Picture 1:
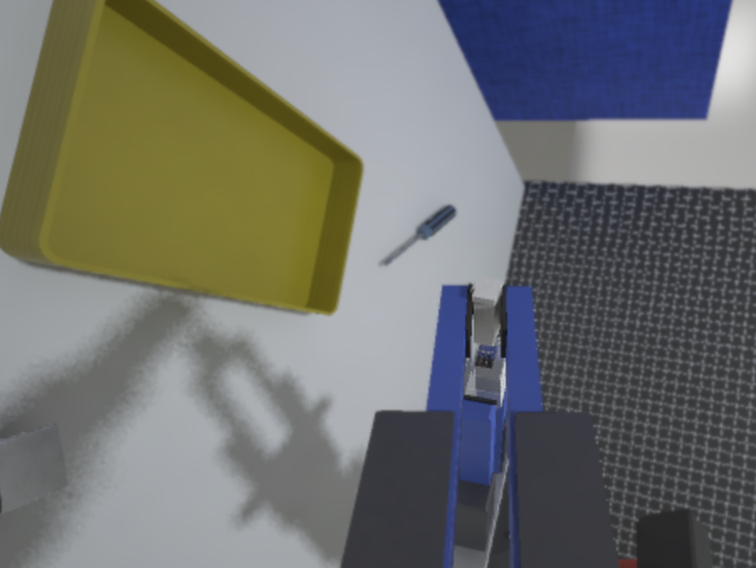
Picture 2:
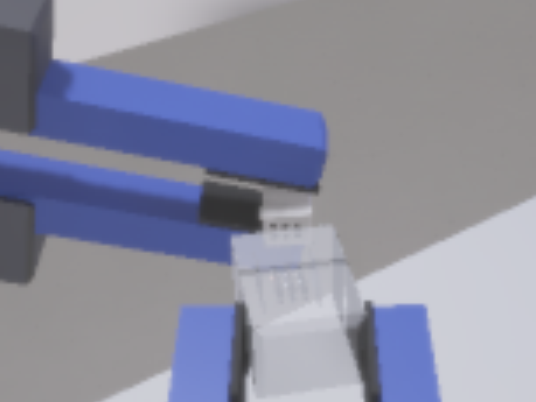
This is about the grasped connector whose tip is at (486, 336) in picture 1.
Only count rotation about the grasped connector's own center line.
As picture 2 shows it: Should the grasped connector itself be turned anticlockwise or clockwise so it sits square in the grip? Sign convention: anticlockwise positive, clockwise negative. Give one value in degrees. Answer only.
-15
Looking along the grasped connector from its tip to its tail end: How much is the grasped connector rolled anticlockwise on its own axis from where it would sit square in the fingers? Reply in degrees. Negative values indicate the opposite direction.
+15
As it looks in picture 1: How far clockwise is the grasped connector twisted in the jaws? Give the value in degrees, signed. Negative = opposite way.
+15
